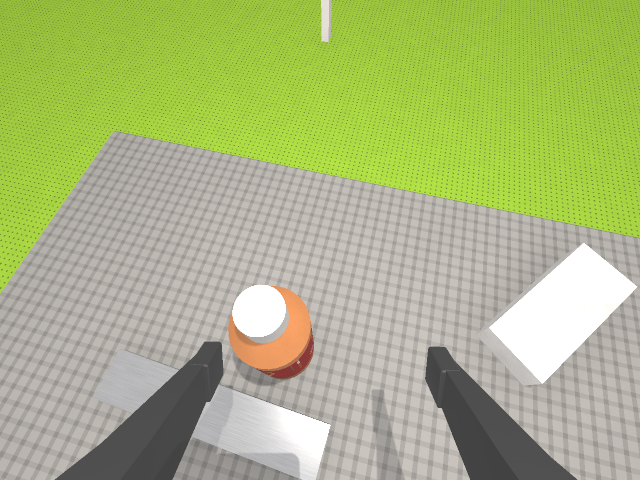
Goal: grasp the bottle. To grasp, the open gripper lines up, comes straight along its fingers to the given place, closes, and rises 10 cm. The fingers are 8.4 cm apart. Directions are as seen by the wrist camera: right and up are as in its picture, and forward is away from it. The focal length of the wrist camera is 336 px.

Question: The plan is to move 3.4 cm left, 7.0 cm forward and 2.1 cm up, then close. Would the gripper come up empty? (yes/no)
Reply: no
